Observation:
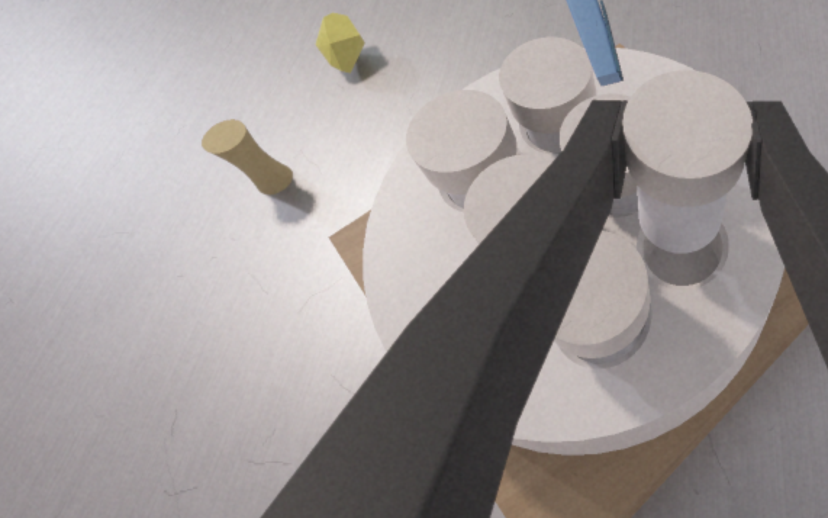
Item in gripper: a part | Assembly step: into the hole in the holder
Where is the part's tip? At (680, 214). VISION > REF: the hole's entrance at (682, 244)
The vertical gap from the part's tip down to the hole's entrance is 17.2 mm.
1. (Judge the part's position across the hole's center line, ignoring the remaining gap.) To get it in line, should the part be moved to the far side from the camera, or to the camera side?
To the camera side, 2.8 mm.
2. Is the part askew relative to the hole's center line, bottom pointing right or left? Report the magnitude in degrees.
left, 2.3°
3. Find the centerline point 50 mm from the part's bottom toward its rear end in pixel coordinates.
(687, 127)
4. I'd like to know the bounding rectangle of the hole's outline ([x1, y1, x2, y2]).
[642, 207, 722, 283]
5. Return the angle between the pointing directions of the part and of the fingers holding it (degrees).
57.7°
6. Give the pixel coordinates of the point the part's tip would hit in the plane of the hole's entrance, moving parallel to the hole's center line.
(680, 236)
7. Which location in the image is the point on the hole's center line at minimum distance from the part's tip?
(682, 222)
